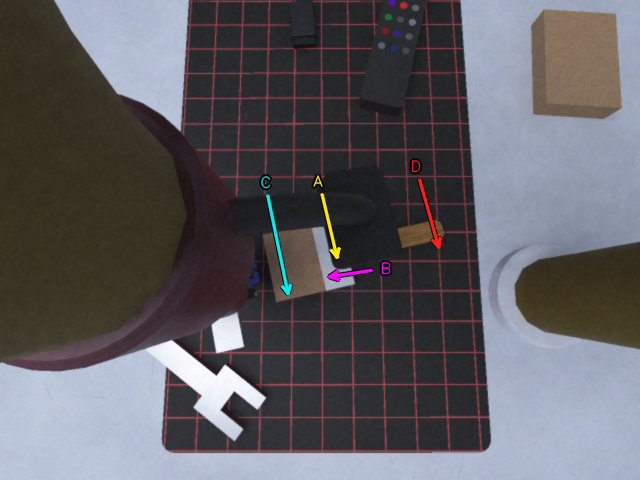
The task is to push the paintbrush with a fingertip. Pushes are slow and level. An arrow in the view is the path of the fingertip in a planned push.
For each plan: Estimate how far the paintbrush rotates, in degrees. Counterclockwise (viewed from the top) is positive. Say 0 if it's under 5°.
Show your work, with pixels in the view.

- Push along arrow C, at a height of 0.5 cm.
Center of mass: [336, 253]
Path: [267, 195] to [288, 293]
Looking along the push, its line passes 5.1 cm right of the center of mass.
Pushing on the right turns it counterclockwise.
Answer: 38
